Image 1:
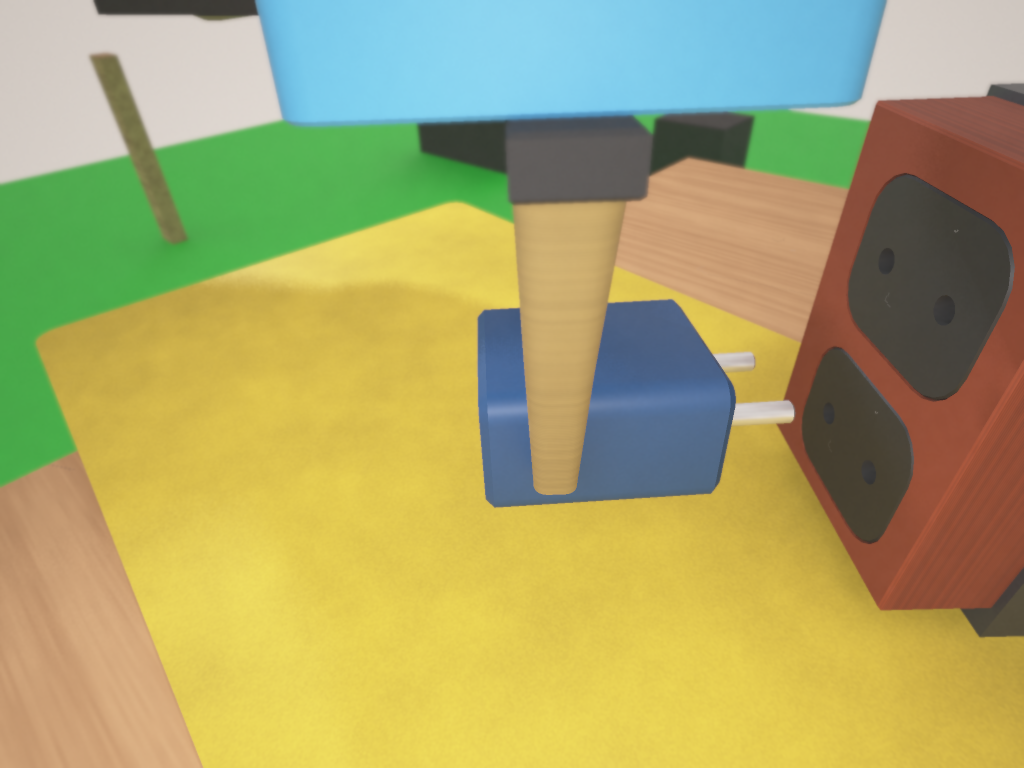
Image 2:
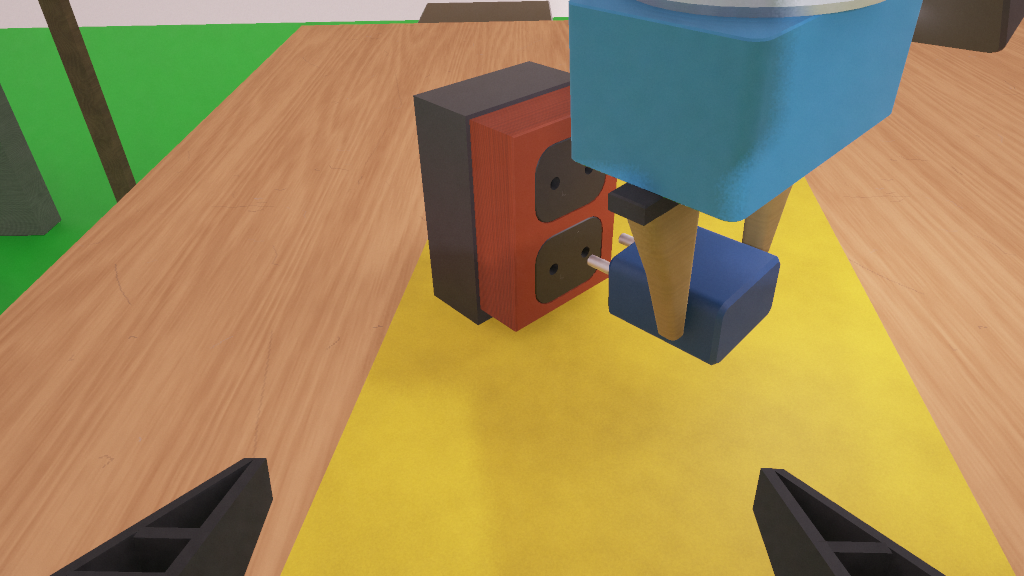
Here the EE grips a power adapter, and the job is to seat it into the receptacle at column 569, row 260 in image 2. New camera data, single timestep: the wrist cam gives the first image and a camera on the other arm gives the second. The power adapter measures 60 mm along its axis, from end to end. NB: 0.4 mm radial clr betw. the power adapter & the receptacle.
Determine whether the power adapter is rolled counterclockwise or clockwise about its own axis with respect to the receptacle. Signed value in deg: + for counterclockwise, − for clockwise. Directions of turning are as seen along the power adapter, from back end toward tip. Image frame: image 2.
+4
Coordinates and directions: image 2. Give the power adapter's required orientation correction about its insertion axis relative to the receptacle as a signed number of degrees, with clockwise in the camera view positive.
4°
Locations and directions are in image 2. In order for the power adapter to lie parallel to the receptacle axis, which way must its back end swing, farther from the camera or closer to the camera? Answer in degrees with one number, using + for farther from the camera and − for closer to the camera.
-2
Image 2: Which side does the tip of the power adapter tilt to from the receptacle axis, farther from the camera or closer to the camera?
Closer
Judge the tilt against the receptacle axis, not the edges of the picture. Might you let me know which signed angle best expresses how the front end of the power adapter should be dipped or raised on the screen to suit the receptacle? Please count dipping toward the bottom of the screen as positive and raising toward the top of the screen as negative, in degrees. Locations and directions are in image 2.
-2°
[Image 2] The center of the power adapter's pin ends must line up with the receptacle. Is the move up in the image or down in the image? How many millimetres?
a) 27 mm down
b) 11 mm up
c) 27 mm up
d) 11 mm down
d
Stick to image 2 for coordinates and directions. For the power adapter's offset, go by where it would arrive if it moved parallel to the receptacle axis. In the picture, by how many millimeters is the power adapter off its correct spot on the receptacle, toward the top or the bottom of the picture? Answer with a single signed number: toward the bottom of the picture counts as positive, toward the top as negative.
-11 mm
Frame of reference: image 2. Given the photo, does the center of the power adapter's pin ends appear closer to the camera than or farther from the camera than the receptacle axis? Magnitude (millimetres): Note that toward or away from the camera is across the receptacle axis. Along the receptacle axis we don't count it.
11 mm closer
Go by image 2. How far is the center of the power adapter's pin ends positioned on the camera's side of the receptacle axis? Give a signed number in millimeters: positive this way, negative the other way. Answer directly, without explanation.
+11
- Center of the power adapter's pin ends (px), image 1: [770, 384]
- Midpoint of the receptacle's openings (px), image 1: [847, 441]
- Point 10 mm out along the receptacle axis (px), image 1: [801, 442]
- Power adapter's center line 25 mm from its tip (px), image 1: [651, 392]
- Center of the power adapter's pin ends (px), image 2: [605, 248]
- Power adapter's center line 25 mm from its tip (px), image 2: [660, 272]
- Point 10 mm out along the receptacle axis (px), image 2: [587, 269]
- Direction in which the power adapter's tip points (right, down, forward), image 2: [-0.71, -0.39, 0.59]
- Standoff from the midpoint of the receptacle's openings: 20 mm
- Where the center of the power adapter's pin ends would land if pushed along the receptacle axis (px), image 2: [568, 230]
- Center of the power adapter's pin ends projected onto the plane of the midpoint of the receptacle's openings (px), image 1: [866, 382]
